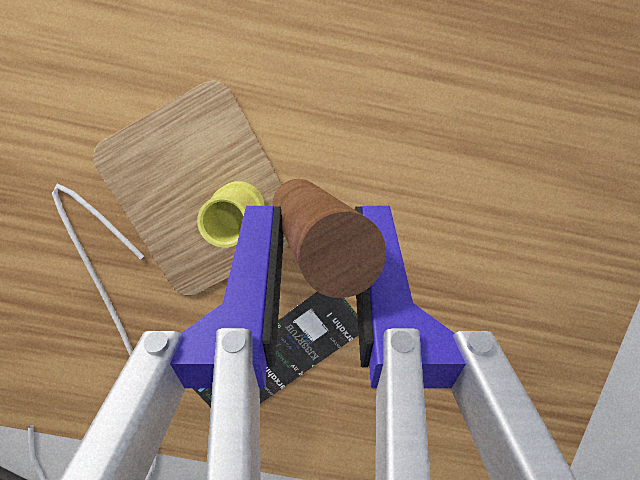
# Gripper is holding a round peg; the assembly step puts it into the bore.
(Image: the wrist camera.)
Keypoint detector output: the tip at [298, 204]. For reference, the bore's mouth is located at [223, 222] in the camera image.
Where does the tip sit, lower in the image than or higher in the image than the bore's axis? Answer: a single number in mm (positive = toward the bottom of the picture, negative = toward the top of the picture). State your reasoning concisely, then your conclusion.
Tip at [298, 204], bore at [223, 222]
Gap along the axis ≈ 67.0 mm
Pushed straight in, it lands at [304, 181]
Its miss has a component of 40.8 px toward the top of the picture
Scale that way ≈ 2.03 px/mm
Offset = 40.8 / 2.03 = 20.1 mm
Final answer: -20.1
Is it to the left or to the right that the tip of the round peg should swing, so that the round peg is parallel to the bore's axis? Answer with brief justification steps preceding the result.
Tip at [298, 204]
50 mm back along its center line: [327, 238]
If it were straight, that would be at [288, 241]
The difference has a component of 38.9 px to the right
At about 4.39 px/mm, that's 38.9 / 4.39 = 8.9 mm
Its rear end leans asin(8.9 / 50) = 10° that way, so its tip points to the left
Final answer: Right
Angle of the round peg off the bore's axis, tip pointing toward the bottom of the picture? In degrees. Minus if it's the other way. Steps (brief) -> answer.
Tip at [298, 204]
50 mm back along its center line: [327, 238]
If it were straight, that would be at [288, 241]
The difference has a component of 2.4 px toward the top of the picture
At about 4.26 px/mm, that's 2.4 / 4.26 = 0.6 mm
Its rear end leans asin(0.6 / 50) = 1° that way, so its tip points toward the bottom of the picture
Final answer: 1
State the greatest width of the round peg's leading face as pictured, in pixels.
52 px
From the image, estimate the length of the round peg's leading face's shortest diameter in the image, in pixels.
50 px
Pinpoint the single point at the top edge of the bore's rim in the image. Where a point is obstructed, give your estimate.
[222, 201]
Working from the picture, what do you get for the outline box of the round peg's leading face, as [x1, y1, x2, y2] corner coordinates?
[272, 178, 323, 229]
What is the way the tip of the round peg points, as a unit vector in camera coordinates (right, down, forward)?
[-0.18, -0.23, 0.96]
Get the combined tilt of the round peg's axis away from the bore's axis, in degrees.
10°
